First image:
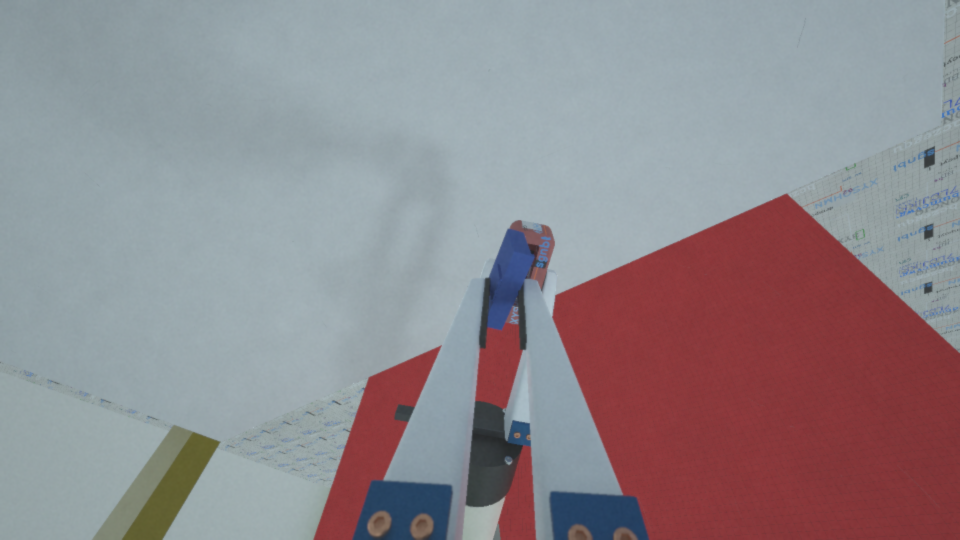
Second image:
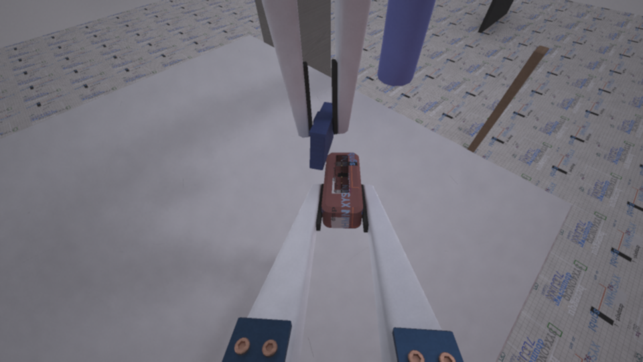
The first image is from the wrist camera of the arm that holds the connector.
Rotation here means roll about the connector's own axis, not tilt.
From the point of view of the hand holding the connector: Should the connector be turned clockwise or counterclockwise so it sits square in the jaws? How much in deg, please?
18.6° counterclockwise
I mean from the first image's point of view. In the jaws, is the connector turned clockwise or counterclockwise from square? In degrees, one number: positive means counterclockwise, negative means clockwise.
-18.6
